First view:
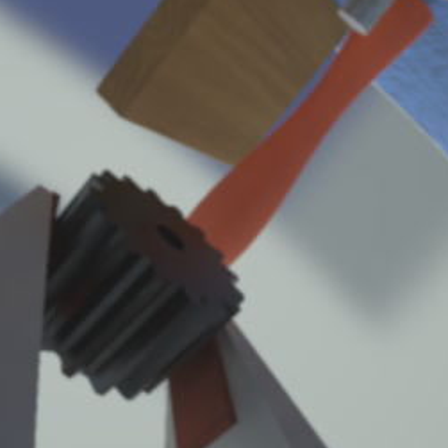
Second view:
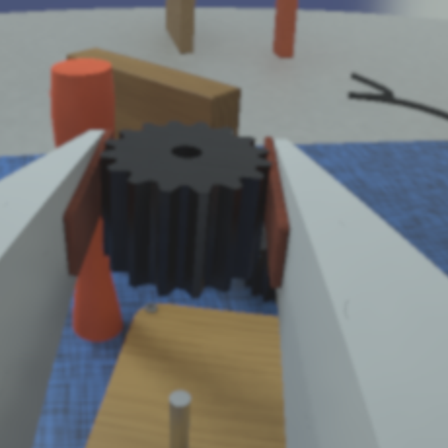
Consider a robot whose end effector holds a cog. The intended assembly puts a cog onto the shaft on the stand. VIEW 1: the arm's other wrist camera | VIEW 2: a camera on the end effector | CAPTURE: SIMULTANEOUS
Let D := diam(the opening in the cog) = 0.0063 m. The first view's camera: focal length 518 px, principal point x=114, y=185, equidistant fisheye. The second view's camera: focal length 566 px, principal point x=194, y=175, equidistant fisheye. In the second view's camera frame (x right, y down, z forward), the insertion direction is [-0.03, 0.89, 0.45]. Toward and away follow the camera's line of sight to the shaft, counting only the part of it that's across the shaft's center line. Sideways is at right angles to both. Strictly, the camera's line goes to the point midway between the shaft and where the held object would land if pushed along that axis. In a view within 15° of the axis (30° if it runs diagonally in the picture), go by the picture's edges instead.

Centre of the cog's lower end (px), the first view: x=170, y=237
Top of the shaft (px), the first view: x=352, y=22
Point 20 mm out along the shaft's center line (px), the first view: x=272, y=124
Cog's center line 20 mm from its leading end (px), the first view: x=100, y=313
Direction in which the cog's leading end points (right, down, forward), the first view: [0.60, -0.73, -0.31]
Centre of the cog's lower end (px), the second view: x=181, y=249
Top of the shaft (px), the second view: x=179, y=398
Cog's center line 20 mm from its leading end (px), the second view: x=185, y=166
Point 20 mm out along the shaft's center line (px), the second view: x=181, y=344
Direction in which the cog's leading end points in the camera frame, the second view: [-0.06, 0.89, 0.45]
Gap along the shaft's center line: 45.3 mm
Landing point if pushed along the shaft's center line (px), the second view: x=178, y=388
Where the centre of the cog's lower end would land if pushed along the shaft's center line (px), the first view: x=346, y=23
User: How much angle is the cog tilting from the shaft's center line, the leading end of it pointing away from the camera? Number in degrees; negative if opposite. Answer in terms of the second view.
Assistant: 0
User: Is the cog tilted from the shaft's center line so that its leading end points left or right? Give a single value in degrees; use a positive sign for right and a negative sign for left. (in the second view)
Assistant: -1
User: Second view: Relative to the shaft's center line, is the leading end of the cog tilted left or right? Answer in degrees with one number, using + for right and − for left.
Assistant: -1
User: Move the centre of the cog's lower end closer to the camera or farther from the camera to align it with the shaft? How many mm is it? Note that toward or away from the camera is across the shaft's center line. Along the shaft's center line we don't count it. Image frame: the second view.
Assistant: Closer, 3.4 mm
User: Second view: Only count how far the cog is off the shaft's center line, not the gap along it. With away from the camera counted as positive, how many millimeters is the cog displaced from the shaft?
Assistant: 3.4 mm
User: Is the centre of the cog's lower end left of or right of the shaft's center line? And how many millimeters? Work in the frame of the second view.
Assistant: Left, 0.5 mm
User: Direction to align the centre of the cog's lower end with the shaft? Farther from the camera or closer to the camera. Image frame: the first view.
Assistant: Closer
